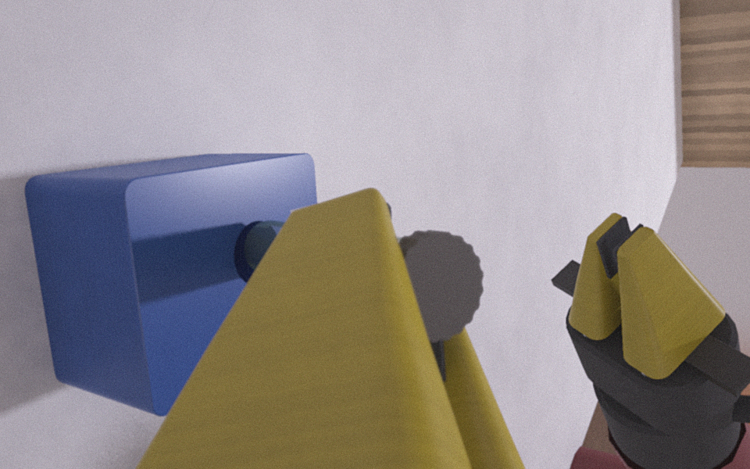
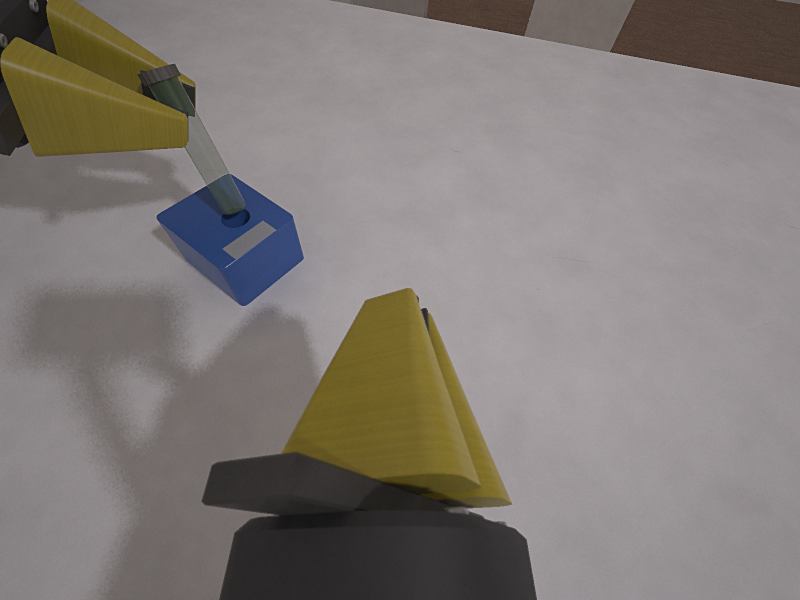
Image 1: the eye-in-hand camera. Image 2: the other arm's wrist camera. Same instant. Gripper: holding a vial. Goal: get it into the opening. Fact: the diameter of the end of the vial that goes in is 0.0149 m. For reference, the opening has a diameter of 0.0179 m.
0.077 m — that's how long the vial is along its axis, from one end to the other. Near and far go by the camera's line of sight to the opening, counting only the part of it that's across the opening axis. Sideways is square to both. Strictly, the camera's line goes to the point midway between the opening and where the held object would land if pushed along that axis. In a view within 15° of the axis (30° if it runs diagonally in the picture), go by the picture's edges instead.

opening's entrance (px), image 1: [257, 253]
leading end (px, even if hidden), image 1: [269, 247]
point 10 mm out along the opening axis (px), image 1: [285, 256]
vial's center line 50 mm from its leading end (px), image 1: [360, 268]
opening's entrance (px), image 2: [235, 217]
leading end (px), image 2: [235, 209]
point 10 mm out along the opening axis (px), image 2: [230, 205]
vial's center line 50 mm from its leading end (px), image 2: [188, 126]
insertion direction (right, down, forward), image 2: [-0.05, 0.54, 0.84]
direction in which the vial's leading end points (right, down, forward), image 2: [0.24, 0.77, 0.60]
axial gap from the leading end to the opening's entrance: 5 mm
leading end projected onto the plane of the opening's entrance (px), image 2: [238, 215]
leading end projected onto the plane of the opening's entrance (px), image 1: [256, 246]
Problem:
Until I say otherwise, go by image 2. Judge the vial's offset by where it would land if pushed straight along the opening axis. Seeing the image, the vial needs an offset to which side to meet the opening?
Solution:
The left
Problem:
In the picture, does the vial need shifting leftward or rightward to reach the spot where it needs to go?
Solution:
It needs shifting leftward.
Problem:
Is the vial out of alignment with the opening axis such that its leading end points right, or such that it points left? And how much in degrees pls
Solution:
right, 5.4 deg
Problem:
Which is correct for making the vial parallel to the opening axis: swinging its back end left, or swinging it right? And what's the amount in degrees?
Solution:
right, 5.4 deg
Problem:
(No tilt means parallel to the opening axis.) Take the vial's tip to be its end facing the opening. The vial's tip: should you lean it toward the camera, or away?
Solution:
away
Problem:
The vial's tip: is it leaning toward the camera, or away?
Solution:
toward
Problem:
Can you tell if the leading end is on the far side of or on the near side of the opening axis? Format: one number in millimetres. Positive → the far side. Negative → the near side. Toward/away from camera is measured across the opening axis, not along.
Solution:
1
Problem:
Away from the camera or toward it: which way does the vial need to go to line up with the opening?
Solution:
toward
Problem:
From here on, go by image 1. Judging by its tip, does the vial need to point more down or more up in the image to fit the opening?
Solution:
down
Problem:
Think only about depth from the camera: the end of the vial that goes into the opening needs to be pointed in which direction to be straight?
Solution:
Toward the camera
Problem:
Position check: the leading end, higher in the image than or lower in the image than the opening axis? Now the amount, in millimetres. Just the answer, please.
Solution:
higher, 2 mm
